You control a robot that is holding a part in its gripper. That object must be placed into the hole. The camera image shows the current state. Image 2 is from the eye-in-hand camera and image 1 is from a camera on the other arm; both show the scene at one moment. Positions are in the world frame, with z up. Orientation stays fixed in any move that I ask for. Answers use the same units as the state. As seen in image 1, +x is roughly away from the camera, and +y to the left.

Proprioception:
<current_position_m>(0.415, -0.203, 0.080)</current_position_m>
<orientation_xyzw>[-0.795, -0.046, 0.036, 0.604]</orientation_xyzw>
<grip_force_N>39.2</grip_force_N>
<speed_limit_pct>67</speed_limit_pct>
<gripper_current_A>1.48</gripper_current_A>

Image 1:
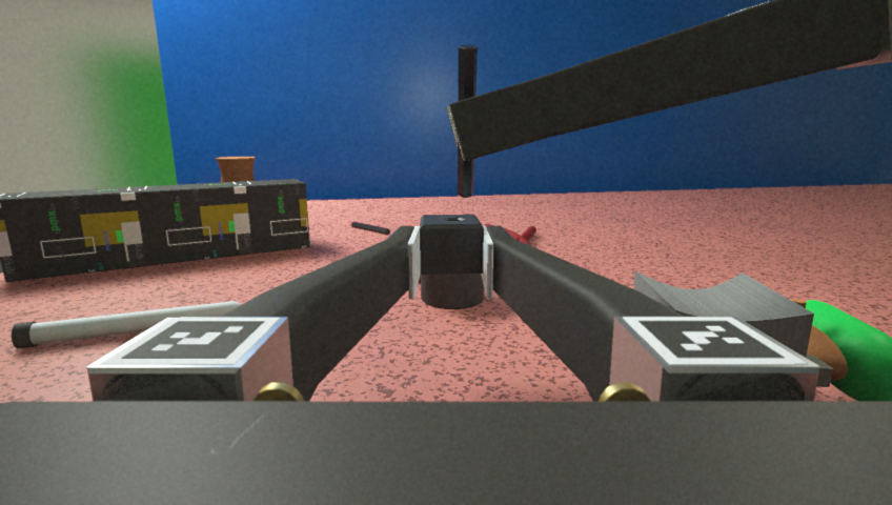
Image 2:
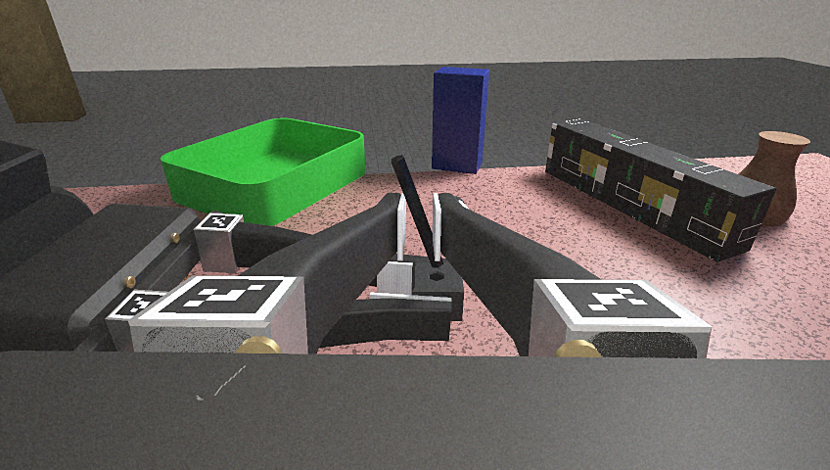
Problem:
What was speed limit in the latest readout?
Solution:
67%
